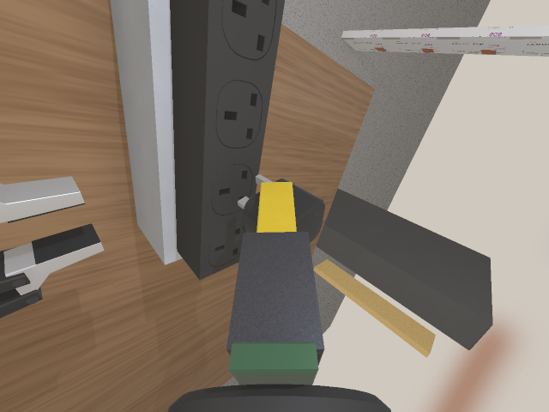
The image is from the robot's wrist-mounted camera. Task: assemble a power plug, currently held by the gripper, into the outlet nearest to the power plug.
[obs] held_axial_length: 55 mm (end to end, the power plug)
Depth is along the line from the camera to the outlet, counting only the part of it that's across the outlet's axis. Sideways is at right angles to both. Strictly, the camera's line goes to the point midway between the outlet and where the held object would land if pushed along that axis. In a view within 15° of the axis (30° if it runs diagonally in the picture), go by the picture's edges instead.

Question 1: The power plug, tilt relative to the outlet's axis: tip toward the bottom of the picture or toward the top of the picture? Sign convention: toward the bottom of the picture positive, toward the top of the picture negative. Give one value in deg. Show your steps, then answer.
Tip at (249, 195)
50 mm back along its center line: (300, 229)
If it were straight, that would be at (298, 227)
The difference has a component of 0.4 px toward the bottom of the picture
At about 1.57 px/mm, that's 0.4 / 1.57 = 0.3 mm
Its back end leans asin(0.3 / 50) = 0° that way
Answer: 0

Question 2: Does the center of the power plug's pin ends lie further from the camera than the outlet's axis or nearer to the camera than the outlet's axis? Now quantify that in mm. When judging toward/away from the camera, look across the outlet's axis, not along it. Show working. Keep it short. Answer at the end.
Tip at (249, 195), outlet at (233, 190)
Gap along the axis ≈ 9.6 mm
Pushed straight in, it lands at (241, 190)
Its miss has a component of 7.0 px further from the camera
Scale that way ≈ 0.94 px/mm
Offset = 7.0 / 0.94 = 7.4 mm
Answer: Further, 7.4 mm

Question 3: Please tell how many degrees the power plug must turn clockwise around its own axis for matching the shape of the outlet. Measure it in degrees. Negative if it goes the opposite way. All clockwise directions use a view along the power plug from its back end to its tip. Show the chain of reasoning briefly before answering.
Across its tip, its midline runs from (237, 203) to (260, 188)
Matched to the outlet, that would run from (237, 198) to (259, 192)
So it's rolled about 19° anticlockwise
Answer: 19

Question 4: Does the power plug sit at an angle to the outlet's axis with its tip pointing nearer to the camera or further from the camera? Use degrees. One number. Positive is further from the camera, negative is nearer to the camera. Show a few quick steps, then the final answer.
If it were straight, the power plug would be seen about 47° from end-on
It's seen about 52° from end-on
Its back end leans 52 - 47 = 5° further from the camera, so its tip points nearer to the camera
Answer: -5
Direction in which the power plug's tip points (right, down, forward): [-0.72, -0.47, 0.52]
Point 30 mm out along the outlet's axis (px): (258, 208)
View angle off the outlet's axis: 43 deg
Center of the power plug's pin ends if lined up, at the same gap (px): (240, 195)
